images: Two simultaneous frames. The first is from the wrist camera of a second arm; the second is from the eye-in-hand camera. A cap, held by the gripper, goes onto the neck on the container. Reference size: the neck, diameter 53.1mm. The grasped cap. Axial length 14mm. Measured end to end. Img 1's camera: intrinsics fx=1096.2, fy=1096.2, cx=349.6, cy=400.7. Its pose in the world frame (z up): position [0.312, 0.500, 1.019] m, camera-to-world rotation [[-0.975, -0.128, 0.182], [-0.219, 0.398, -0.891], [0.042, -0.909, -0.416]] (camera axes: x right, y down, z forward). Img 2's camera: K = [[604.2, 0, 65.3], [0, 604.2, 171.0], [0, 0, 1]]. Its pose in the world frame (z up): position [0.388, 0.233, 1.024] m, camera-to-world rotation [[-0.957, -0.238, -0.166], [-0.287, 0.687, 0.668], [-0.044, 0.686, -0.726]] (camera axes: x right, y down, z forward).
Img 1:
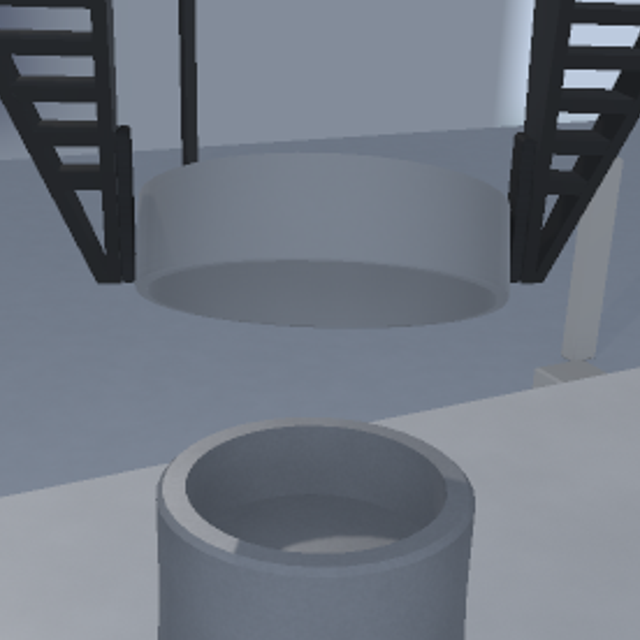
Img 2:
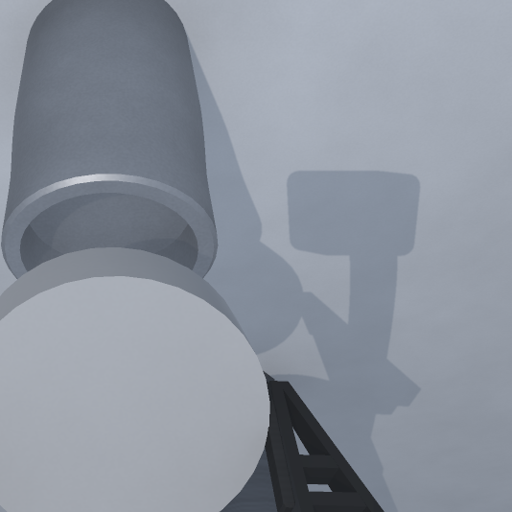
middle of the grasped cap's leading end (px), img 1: (322, 299)
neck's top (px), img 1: (316, 482)
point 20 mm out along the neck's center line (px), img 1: (320, 372)
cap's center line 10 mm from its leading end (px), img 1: (324, 236)
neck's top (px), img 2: (108, 254)
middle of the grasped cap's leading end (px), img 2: (109, 376)
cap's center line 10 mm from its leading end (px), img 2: (112, 406)
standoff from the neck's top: 32.2 mm
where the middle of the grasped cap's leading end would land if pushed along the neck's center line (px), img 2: (108, 254)
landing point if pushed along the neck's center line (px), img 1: (316, 482)
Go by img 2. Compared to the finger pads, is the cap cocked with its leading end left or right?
left
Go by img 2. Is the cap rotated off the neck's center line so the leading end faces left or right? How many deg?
left, 3°
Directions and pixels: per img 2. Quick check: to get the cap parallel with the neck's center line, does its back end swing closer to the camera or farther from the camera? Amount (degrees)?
farther, 29°
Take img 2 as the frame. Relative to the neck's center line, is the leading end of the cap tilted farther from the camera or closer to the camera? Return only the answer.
farther
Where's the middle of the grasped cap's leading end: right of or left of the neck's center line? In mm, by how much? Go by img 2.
0.0 mm
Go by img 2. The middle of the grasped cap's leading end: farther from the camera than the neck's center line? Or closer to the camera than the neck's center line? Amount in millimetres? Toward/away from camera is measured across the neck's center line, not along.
closer, 0.2 mm
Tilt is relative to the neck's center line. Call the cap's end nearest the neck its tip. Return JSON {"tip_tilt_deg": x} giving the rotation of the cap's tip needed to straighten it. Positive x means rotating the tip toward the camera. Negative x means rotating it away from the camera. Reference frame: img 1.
{"tip_tilt_deg": -30}
